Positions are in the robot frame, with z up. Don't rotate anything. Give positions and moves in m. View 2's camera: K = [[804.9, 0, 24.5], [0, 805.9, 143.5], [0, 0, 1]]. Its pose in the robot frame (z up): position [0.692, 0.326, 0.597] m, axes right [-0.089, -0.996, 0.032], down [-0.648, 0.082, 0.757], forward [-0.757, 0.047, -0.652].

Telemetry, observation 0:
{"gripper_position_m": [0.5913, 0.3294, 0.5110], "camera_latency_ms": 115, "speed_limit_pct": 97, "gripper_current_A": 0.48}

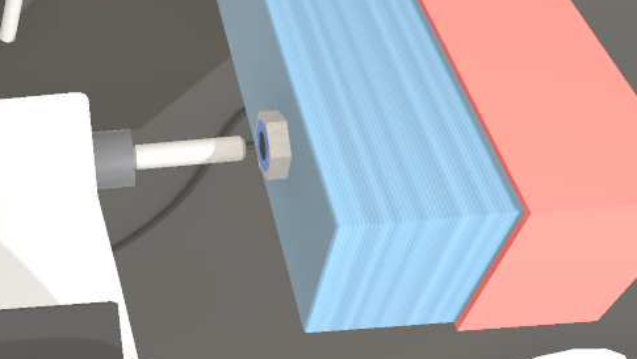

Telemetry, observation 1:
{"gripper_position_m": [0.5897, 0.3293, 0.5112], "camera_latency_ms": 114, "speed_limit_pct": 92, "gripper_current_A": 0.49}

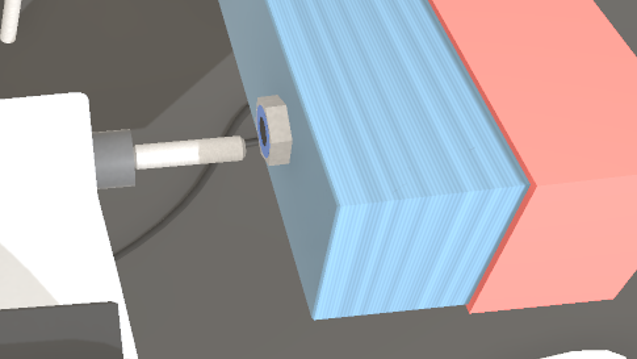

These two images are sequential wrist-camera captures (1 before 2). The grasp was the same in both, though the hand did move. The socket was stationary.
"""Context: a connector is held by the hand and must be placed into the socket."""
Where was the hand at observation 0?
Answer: [0.5913, 0.3294, 0.5110]
